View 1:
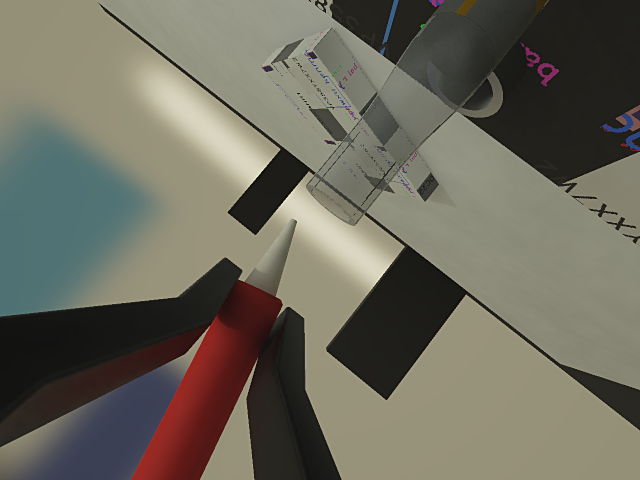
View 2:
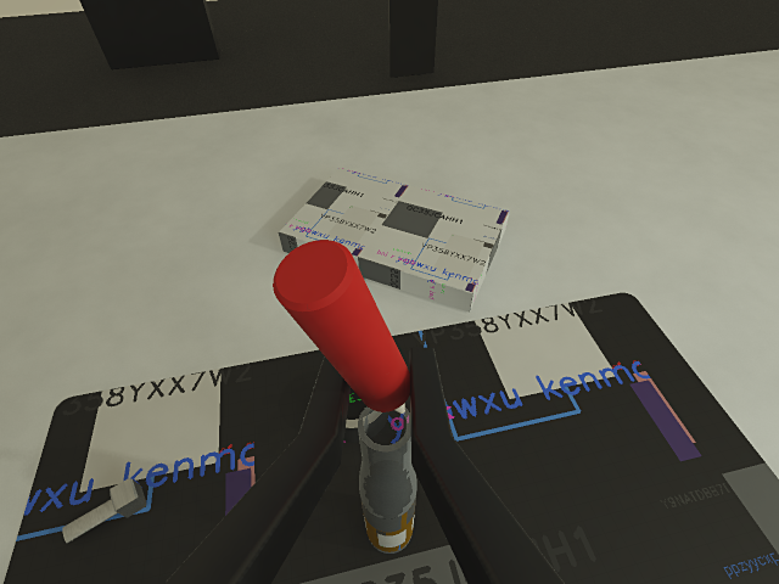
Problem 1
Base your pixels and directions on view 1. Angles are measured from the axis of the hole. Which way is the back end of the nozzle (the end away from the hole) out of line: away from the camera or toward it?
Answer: Toward it

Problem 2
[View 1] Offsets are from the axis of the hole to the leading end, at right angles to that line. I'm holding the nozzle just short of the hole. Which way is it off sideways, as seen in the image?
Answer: Left.

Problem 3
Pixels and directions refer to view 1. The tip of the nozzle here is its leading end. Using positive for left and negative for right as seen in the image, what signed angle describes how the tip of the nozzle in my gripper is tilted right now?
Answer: 13°
